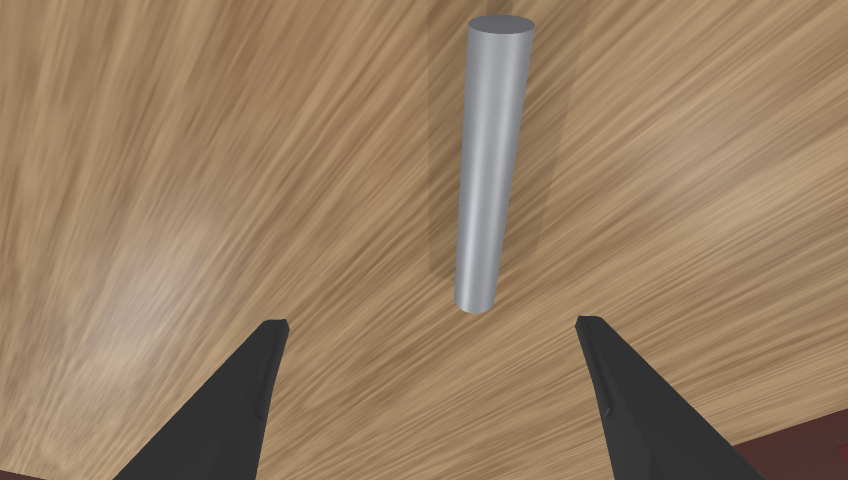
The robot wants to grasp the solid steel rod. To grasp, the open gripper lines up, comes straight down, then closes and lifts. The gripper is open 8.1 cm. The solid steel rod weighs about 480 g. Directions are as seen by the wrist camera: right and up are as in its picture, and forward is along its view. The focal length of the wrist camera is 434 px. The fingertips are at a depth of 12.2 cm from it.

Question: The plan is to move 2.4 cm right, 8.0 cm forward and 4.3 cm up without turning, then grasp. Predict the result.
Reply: It's held firmly, and lifts cleanly.
